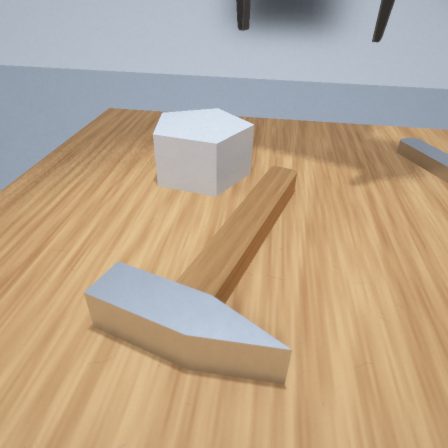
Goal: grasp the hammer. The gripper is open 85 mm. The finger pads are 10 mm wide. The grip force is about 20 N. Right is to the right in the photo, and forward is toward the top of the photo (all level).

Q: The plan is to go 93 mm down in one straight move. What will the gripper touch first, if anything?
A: The pentagonal block
